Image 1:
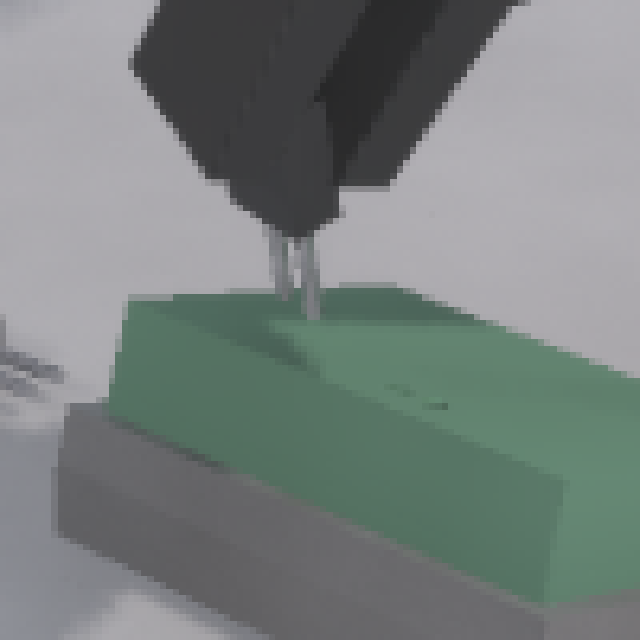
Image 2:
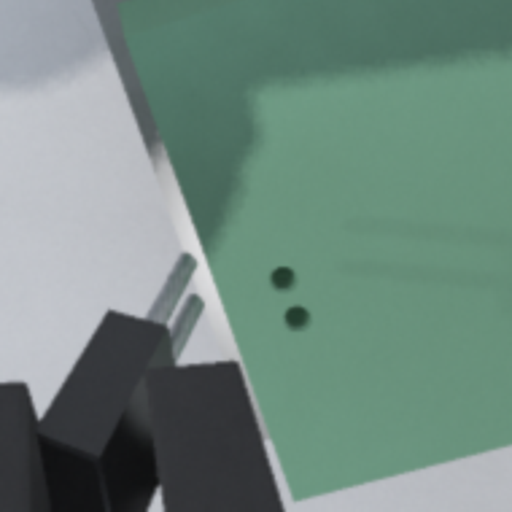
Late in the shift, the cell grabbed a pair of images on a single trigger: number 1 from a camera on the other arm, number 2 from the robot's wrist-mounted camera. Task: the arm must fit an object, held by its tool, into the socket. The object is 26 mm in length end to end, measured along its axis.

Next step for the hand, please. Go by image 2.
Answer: Swing the object's rear end 30.5° to the right, pivoting on its tip. Roll it 11.0° anticlockwise, as seen from its rear end. Shift the object 9.5 mm to the right and 10.1 mm further from the camera. Then push it straight in.
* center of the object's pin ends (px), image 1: (301, 303)
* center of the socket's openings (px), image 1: (415, 395)
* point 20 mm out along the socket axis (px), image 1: (455, 208)
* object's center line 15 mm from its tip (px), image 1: (281, 183)
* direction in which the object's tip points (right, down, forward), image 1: [0.13, 0.91, 0.38]
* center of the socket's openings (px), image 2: (290, 298)
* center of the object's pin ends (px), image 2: (192, 281)
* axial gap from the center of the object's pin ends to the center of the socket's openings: 7.1 mm
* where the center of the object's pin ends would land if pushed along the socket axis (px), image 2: (182, 242)
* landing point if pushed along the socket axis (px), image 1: (287, 369)
